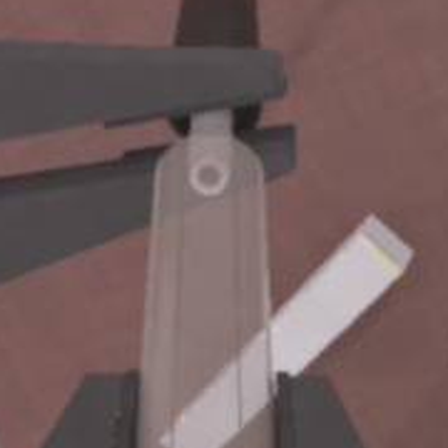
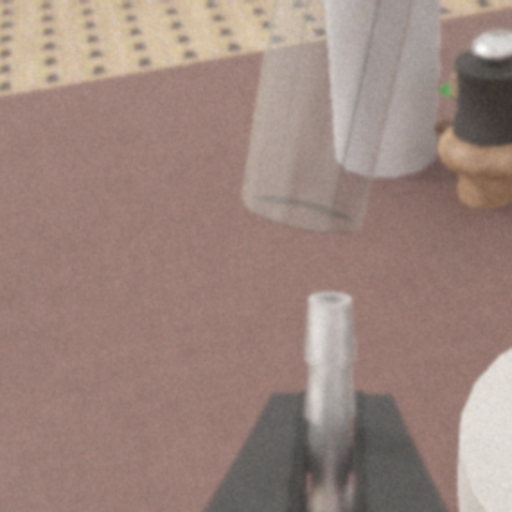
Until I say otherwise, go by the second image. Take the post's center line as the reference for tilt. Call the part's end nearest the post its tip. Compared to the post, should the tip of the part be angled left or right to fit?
Right.
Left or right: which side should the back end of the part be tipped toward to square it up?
Left
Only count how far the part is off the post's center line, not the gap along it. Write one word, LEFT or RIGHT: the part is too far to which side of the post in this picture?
LEFT
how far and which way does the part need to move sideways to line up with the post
2 mm right
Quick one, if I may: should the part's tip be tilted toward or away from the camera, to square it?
Toward
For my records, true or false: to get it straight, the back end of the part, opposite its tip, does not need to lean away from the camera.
False
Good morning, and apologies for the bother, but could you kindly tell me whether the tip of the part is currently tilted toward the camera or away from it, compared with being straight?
Away
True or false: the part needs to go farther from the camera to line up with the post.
False
